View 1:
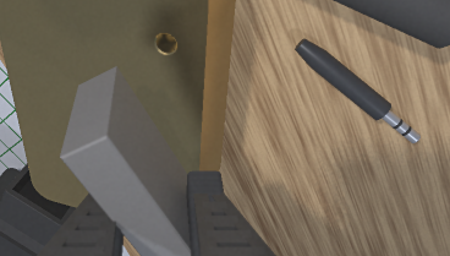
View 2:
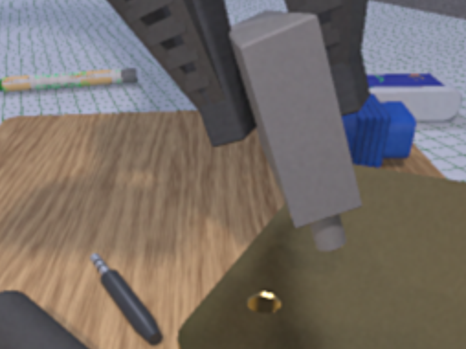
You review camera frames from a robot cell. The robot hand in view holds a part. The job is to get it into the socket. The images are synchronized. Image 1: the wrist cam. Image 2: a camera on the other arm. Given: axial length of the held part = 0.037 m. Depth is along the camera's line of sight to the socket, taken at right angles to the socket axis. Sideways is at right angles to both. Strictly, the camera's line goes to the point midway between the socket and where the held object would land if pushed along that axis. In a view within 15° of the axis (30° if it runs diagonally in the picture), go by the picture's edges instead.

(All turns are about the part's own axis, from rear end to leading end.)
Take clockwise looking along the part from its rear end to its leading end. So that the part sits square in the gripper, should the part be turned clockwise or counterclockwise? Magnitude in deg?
29° clockwise

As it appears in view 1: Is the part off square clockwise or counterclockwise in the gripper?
Counterclockwise

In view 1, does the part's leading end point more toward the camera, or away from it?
Away
